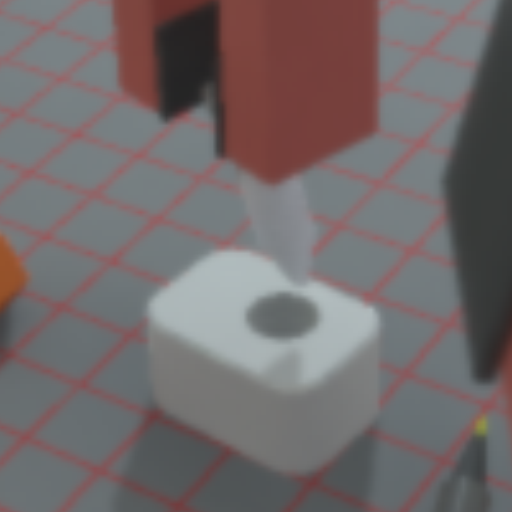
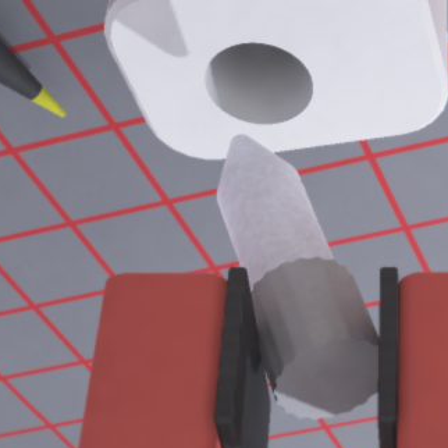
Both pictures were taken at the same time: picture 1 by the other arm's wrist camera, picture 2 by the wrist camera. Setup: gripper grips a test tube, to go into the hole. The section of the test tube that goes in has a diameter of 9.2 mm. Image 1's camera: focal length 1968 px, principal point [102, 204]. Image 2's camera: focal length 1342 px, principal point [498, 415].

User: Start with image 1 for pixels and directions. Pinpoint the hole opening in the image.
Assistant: [282, 315]
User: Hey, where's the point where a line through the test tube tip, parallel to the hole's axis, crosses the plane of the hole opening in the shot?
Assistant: [302, 314]
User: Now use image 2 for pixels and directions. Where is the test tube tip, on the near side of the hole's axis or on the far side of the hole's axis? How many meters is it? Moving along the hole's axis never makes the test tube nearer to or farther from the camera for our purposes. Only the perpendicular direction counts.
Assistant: Far side, 0.0029 m
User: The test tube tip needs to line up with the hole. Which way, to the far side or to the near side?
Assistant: Near side
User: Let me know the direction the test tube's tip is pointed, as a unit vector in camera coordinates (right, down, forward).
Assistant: [-0.35, -0.75, 0.56]
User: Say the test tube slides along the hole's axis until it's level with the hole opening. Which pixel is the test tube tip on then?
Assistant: [244, 101]
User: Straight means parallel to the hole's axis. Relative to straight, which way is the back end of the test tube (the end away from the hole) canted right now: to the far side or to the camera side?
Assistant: Camera side
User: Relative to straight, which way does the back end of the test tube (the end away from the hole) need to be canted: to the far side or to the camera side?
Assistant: Far side
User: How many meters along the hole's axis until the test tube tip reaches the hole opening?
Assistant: 0.0064 m
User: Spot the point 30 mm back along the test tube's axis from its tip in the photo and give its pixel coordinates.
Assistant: [314, 334]
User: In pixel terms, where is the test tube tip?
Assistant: [240, 142]
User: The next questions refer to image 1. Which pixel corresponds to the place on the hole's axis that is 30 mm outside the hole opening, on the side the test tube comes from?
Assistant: [278, 165]
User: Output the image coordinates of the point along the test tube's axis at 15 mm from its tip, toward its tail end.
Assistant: [275, 202]
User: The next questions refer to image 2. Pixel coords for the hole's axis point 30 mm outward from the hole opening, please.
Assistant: [238, 291]
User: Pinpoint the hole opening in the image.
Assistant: [259, 84]
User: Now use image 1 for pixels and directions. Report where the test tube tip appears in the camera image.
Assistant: [301, 283]
